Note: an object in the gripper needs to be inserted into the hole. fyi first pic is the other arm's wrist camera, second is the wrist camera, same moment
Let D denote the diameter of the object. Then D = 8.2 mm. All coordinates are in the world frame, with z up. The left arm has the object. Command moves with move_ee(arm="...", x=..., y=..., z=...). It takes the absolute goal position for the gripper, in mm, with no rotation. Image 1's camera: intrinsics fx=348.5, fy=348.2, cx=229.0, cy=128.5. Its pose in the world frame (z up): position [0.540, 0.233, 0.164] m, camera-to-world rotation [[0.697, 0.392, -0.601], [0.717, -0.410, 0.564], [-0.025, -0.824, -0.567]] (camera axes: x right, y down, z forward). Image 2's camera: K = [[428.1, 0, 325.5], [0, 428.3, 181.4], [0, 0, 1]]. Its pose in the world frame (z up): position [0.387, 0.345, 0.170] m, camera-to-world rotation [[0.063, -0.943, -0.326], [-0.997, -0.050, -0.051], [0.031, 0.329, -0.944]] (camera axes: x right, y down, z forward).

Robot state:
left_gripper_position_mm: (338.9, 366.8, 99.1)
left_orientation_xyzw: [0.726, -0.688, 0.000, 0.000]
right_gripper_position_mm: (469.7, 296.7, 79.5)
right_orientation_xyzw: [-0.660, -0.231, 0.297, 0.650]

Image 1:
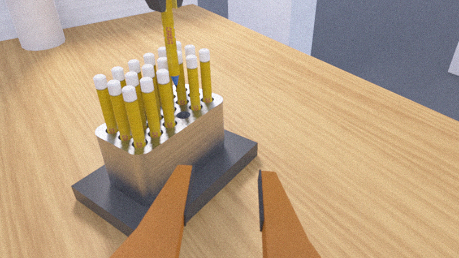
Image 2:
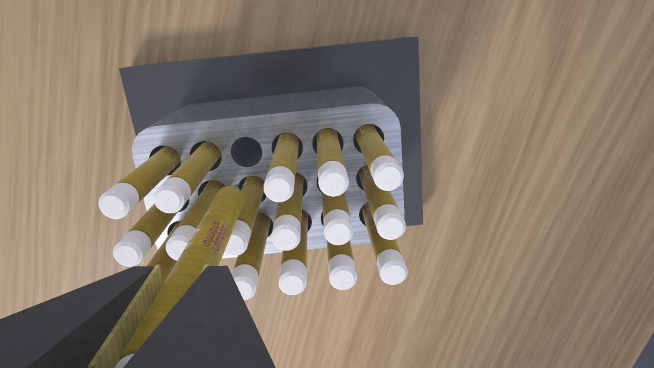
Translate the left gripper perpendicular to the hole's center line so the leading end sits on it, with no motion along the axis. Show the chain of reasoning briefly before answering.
Now at (338.9, 366.8, 99.1)
Move by (5.0, 0.1, 0.0)
x: 338.9 + 5.0 = 343.9
y: 366.8 + 0.1 = 366.9
z: 99.1 + 0.0 = 99.1
=> move_ee(arm="left", x=343.9, y=366.9, z=99.1)
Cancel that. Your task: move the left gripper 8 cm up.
move_ee(arm="left", x=338.9, y=366.8, z=179.1)
